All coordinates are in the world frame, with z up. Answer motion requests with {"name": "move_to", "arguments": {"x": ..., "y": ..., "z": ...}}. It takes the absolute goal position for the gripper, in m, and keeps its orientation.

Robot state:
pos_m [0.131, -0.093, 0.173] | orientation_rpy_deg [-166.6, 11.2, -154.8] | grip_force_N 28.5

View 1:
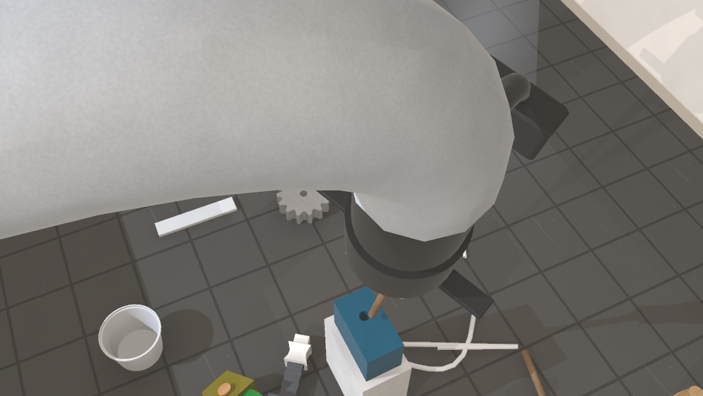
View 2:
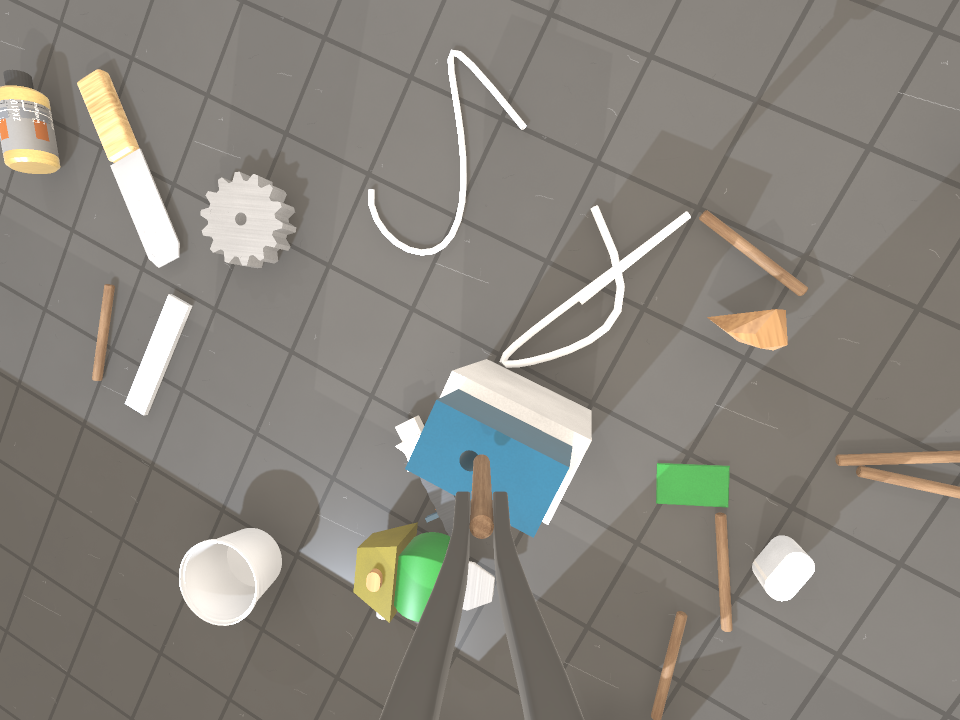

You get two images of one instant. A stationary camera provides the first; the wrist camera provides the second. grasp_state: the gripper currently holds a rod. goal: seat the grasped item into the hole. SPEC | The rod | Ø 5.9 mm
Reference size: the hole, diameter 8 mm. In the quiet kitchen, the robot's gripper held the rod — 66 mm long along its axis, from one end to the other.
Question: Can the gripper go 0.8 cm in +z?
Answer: {"name": "move_to", "arguments": {"x": 0.131, "y": -0.093, "z": 0.181}}
